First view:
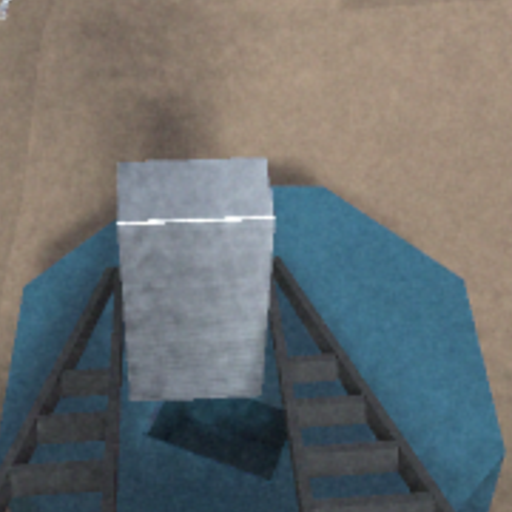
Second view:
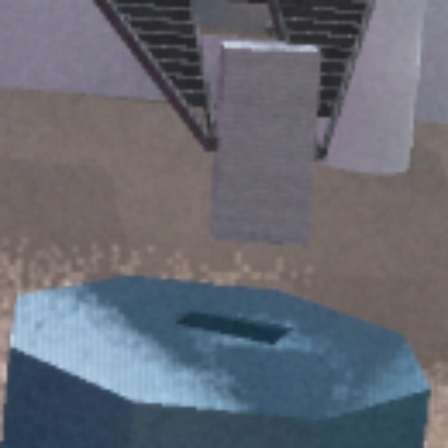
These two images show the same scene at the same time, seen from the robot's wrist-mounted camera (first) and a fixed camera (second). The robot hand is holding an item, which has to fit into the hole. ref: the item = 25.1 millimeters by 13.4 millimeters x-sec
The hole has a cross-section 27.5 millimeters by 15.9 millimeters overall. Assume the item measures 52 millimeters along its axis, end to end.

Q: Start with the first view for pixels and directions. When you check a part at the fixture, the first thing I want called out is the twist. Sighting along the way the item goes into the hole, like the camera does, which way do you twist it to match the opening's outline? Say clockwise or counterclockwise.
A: clockwise
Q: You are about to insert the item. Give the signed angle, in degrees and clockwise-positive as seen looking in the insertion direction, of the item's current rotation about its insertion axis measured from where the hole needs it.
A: -26°
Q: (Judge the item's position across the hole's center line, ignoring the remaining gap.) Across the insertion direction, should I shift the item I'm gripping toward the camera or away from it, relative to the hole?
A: I should shift it away from the camera.
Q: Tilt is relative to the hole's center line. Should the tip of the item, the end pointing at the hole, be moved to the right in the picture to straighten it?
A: Yes
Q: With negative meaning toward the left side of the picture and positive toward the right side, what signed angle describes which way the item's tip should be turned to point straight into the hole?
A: +2°
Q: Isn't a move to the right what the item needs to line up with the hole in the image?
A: Yes
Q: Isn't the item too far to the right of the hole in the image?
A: No
